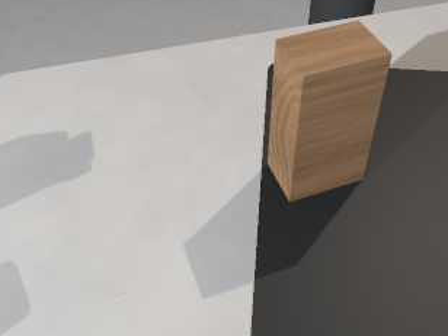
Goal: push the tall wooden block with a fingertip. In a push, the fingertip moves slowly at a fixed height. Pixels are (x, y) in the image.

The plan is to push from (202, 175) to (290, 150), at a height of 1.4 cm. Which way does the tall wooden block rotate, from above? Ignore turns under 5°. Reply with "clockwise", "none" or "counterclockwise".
clockwise
